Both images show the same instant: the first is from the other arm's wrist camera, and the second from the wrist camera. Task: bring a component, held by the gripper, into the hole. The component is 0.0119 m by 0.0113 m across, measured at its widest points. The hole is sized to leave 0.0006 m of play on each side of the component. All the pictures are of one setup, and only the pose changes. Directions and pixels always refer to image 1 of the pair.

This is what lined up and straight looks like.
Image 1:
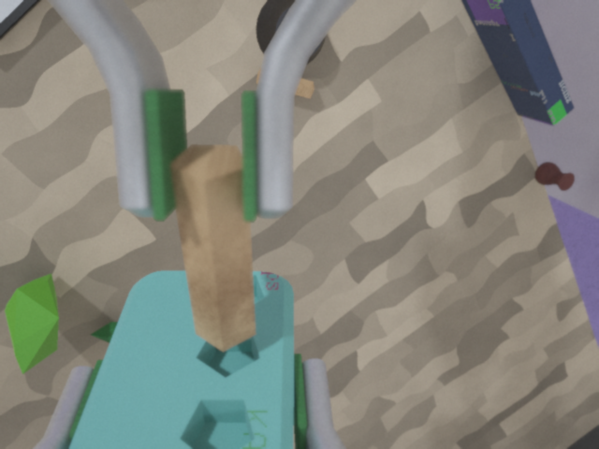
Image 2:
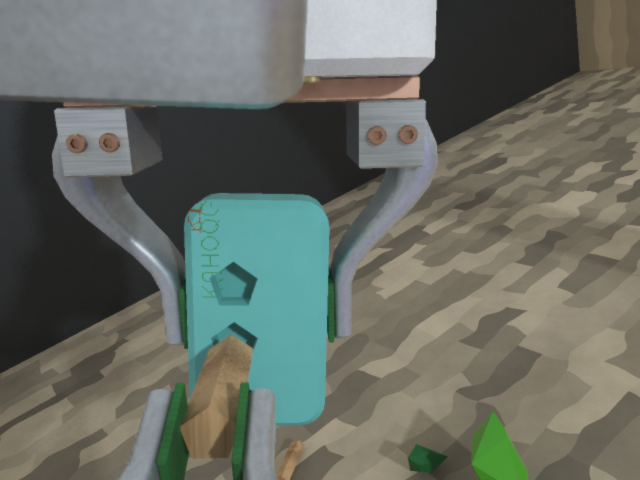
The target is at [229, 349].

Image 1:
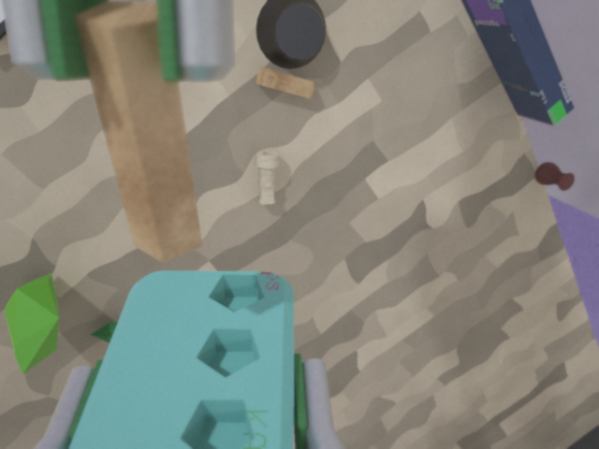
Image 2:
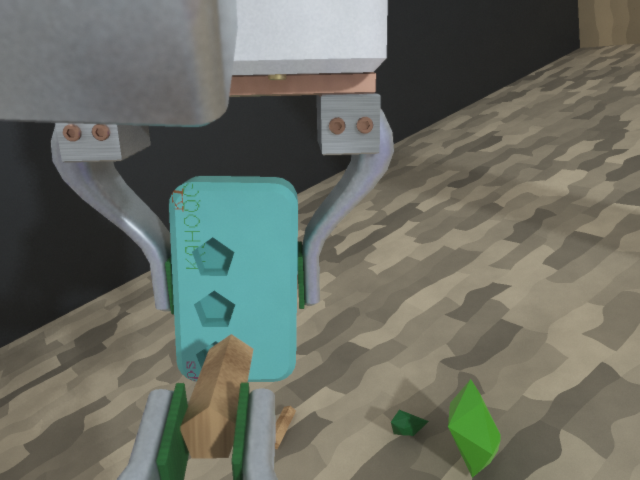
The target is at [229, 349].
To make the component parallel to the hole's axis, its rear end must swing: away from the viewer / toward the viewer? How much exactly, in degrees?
away, 2 degrees
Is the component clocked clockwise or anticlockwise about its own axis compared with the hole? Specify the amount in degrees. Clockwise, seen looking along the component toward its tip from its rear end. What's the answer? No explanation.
0 degrees
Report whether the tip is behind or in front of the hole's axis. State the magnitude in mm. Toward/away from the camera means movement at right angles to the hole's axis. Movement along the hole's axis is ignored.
behind, 3.6 mm
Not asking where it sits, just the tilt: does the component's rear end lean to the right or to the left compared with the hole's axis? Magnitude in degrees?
left, 1 degree

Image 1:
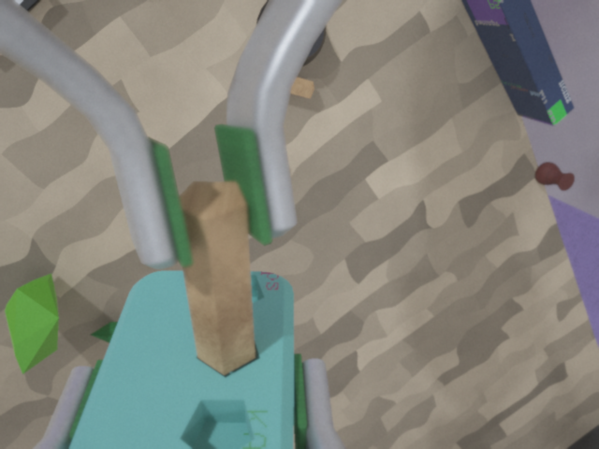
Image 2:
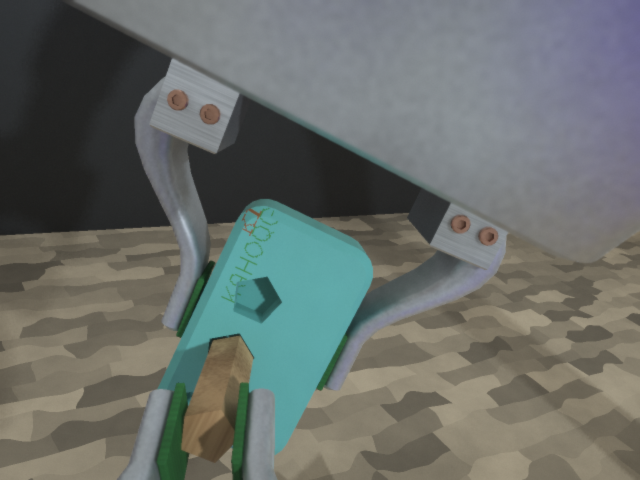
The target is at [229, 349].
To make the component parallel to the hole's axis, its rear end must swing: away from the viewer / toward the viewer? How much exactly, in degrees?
0 degrees
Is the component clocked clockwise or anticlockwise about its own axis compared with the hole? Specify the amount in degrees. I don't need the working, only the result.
0 degrees
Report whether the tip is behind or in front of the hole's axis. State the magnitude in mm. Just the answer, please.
in front, 0.2 mm
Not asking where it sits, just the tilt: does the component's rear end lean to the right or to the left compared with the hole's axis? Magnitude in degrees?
0 degrees

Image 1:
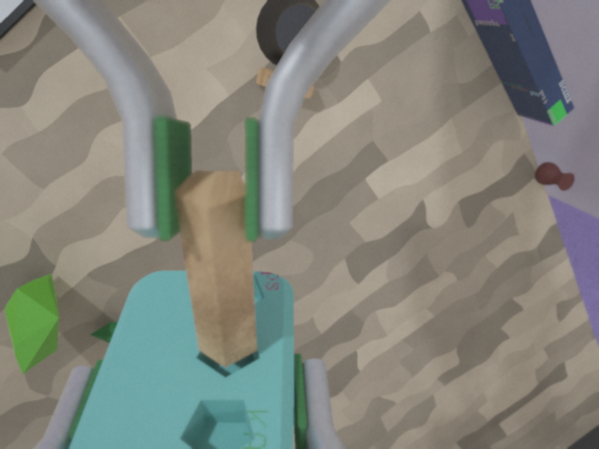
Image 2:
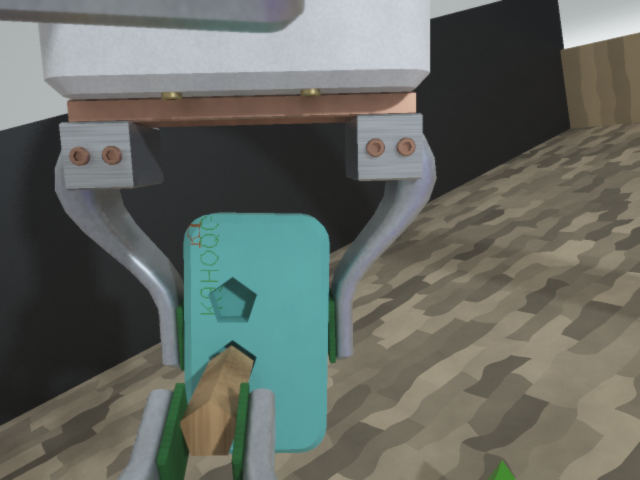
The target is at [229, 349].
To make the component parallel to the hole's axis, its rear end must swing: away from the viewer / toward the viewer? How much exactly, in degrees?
0 degrees
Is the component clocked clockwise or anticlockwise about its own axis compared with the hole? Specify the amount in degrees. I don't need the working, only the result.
0 degrees
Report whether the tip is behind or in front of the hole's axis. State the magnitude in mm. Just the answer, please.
behind, 0.1 mm
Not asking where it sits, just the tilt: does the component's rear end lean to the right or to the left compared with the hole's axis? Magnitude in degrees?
0 degrees

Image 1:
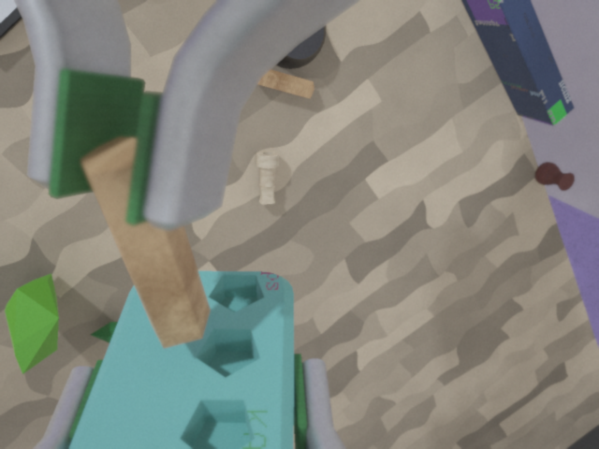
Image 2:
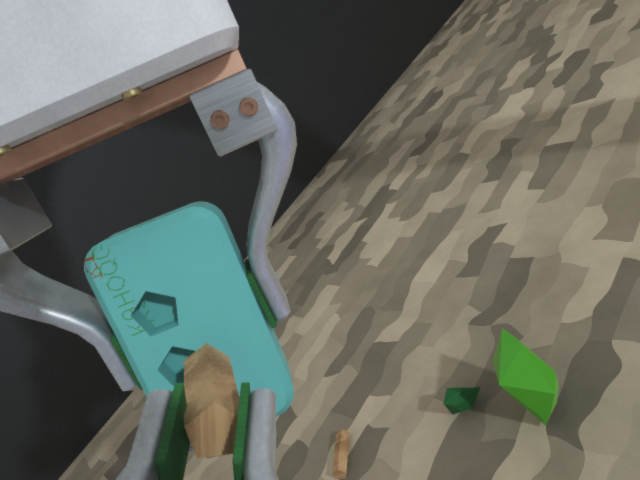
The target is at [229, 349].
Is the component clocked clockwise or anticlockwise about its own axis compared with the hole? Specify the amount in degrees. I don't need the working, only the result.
clockwise, 22 degrees
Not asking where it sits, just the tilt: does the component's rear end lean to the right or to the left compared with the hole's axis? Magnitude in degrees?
left, 7 degrees
